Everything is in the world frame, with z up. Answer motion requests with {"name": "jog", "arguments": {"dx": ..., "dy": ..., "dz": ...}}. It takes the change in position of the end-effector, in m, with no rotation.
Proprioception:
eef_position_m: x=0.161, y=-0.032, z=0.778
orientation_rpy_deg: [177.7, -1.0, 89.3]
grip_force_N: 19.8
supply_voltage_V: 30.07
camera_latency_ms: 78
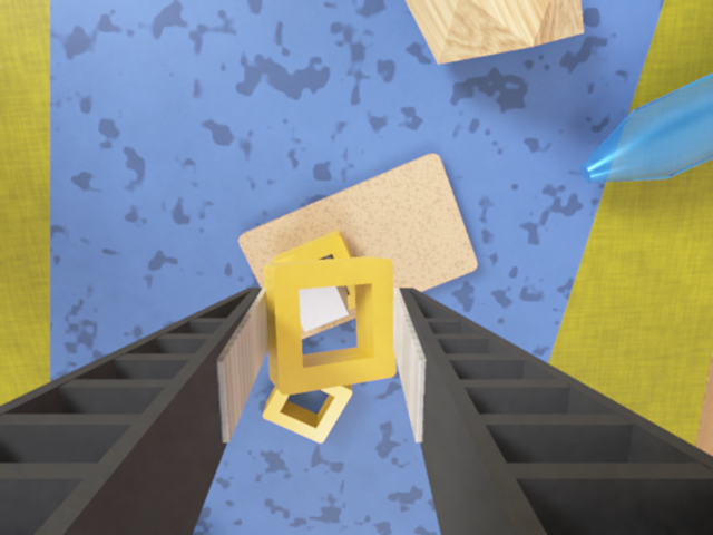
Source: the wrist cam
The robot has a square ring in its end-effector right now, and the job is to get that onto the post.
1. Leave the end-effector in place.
{"name": "jog", "arguments": {"dx": 0.000, "dy": 0.000, "dz": 0.000}}
